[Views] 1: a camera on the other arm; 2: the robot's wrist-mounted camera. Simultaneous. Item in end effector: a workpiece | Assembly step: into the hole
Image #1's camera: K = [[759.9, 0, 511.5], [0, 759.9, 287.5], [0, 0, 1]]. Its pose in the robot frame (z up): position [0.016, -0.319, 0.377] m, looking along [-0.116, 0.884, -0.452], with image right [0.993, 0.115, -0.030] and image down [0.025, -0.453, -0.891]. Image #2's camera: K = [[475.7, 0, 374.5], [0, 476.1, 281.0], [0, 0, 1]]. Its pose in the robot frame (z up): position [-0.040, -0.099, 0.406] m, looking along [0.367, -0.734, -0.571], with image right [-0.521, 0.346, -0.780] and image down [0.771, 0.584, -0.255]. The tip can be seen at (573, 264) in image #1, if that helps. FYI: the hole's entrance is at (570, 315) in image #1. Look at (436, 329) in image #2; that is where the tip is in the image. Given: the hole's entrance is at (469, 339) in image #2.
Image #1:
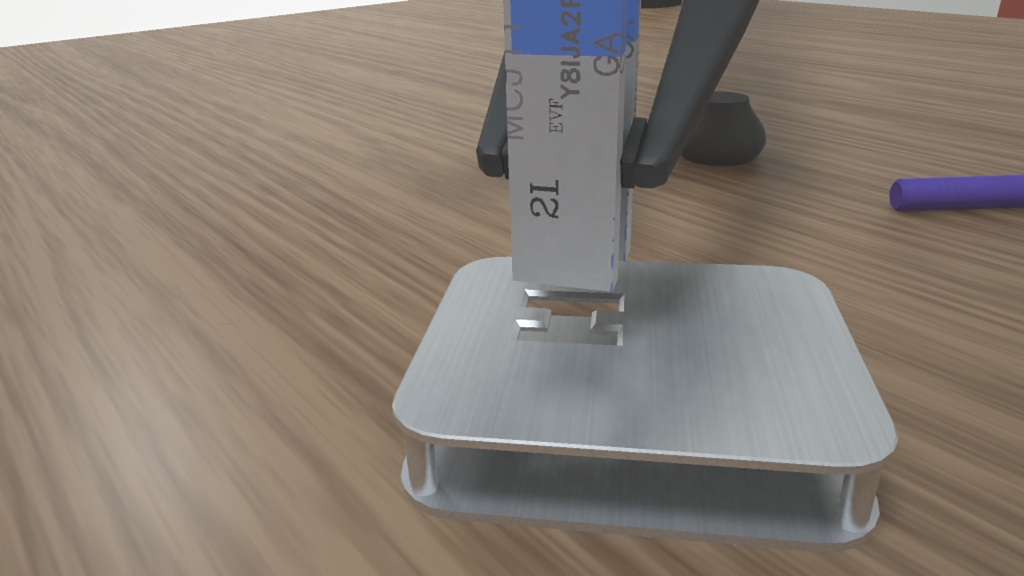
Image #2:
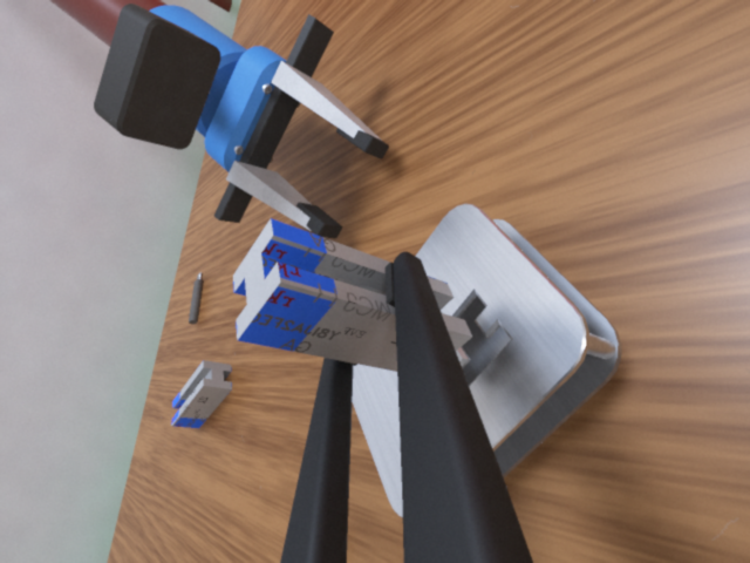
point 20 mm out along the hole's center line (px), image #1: (570, 225)
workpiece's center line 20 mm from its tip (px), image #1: (574, 167)
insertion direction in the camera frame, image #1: [0.03, 0.89, 0.45]
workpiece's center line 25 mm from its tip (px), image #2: (366, 309)
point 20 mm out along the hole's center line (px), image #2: (419, 325)
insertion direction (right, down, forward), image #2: [0.78, 0.25, 0.57]
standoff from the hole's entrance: 12.2 mm
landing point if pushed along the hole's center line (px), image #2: (465, 337)
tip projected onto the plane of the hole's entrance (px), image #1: (573, 318)
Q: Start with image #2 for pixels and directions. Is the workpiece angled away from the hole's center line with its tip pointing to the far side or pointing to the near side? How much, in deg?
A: 0°
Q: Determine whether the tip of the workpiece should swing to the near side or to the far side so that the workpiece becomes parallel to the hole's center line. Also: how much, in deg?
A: 0°
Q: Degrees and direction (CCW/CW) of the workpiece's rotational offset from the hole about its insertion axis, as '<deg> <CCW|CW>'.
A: 9 CW
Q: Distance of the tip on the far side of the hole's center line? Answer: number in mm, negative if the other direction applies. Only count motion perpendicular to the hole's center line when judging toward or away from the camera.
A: 1.4
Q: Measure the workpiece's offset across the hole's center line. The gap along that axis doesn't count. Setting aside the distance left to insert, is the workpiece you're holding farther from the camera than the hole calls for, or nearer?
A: Farther
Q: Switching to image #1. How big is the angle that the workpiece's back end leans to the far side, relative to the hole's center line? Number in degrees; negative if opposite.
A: 0
